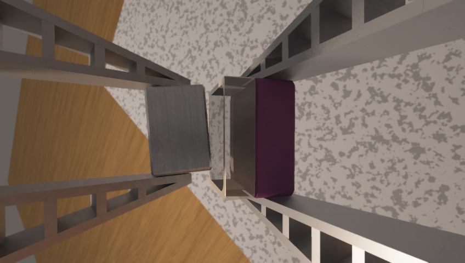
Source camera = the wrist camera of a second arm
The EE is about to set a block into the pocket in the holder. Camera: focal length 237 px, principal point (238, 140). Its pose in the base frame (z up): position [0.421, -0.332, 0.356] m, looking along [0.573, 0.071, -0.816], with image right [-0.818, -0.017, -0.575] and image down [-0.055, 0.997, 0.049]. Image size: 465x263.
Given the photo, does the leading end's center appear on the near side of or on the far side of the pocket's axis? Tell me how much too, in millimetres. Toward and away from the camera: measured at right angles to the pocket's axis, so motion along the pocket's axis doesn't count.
Unclear from this view: probably between 2.0 mm to the near side and 9.0 mm to the far side. I'd look again from closer, or from another side.
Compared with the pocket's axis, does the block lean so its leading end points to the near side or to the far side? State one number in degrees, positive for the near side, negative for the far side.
4
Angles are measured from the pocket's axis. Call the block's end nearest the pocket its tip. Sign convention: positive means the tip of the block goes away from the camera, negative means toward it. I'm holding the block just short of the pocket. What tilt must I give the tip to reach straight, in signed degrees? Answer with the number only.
4
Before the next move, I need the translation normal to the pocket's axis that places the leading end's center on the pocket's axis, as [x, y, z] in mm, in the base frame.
[-4.6, 3.6, 3.8]
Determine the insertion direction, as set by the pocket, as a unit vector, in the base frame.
[-0.63, 0.00, -0.78]
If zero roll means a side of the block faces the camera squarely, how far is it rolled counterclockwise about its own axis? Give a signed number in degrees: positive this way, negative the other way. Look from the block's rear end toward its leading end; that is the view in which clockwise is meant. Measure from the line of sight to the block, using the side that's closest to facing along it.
5
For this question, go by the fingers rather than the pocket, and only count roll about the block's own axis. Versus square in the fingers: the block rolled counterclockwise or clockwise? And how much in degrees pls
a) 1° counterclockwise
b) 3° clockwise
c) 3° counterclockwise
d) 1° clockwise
c
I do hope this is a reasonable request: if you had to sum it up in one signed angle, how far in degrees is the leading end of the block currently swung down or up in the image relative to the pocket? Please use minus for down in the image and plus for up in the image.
+5°
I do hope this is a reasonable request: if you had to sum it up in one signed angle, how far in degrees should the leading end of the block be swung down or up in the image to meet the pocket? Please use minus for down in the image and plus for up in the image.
-5°
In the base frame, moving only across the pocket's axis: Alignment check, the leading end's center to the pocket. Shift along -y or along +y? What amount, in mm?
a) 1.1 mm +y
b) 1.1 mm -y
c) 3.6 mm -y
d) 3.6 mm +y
d
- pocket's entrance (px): (215, 137)
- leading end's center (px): (206, 129)
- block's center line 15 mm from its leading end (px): (173, 132)
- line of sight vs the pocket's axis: 80°
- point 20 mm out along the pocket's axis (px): (169, 138)
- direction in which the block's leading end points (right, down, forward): [0.97, -0.09, 0.21]
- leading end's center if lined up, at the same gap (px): (207, 137)
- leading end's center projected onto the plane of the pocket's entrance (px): (213, 129)
